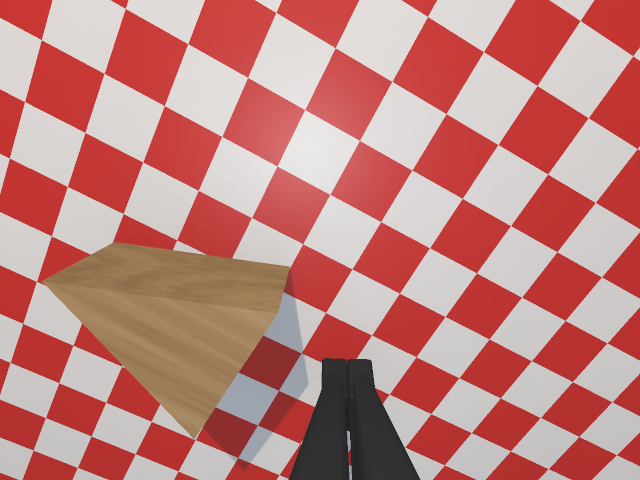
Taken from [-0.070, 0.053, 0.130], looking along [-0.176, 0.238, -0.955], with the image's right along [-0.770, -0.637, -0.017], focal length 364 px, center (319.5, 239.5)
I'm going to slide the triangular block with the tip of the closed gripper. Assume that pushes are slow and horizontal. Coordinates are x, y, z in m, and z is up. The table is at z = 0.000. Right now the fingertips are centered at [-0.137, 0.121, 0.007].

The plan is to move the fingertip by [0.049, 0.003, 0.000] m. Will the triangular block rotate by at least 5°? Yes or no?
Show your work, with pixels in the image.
The push goes from [345, 376] to [242, 309].
In the image, it goes mostly left.
The center of mass is at [194, 318]. Projected to the push's height, it's at [204, 303].
The push's line passes above the center of mass.
Pushing left, above the center of mass, turns it counterclockwise.
Answer: Yes

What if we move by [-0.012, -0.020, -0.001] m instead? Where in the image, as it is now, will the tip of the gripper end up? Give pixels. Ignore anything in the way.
[401, 358]
